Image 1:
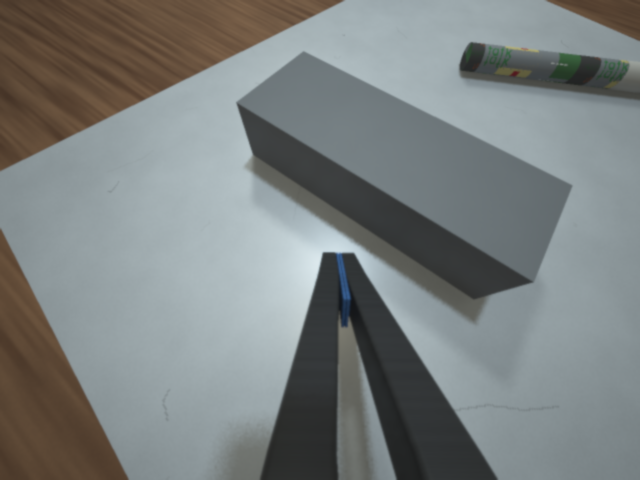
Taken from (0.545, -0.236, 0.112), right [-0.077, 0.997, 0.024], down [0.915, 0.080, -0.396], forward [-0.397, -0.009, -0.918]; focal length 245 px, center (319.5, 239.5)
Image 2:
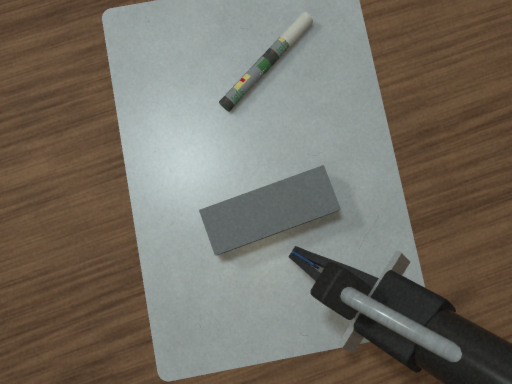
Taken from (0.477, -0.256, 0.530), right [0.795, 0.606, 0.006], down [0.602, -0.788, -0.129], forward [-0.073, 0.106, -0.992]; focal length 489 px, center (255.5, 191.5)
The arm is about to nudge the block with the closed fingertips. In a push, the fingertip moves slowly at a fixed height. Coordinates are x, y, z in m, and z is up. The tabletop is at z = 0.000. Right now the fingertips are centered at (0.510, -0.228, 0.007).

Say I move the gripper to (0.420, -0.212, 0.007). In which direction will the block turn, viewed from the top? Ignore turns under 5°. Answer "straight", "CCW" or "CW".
CW

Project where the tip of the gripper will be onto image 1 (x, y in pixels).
(370, 119)

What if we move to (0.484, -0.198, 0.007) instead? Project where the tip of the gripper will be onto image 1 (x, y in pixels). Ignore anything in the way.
(400, 217)

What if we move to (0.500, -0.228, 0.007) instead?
(338, 243)

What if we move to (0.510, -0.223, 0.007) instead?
(348, 264)
